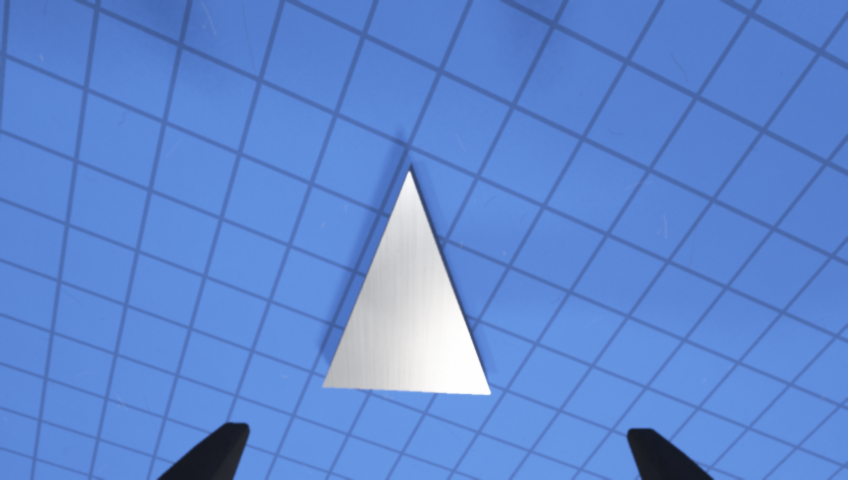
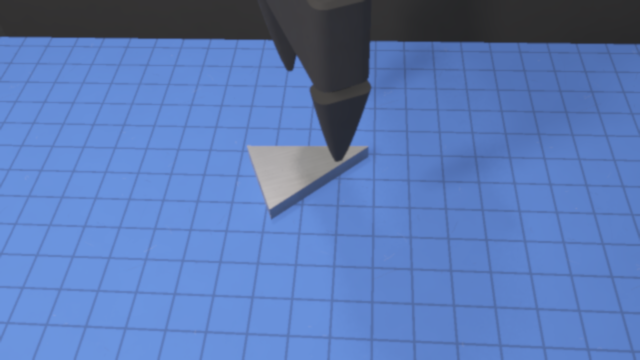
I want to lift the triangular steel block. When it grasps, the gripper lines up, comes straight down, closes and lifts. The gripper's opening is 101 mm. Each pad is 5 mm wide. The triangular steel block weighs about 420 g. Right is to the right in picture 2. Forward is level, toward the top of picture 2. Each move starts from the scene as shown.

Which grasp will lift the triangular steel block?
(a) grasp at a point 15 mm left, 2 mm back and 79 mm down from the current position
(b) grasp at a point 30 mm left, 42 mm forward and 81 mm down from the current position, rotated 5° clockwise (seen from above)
(a)

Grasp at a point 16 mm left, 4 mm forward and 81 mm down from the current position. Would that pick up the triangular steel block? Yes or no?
Yes

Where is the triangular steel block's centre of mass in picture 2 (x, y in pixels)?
(296, 171)

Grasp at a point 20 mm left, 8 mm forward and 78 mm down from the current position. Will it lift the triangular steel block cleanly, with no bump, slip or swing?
Yes.

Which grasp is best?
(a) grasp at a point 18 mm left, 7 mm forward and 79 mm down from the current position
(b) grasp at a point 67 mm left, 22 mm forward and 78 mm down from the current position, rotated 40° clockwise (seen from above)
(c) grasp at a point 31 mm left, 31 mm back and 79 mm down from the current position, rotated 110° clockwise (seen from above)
(a)

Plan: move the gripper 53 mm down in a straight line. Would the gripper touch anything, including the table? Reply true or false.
false
